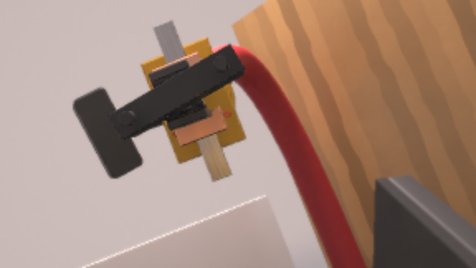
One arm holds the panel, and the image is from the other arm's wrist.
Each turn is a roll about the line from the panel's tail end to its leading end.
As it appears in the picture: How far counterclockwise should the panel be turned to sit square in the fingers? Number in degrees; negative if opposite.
-9
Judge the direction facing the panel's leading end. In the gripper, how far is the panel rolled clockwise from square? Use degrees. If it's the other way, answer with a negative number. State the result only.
-9
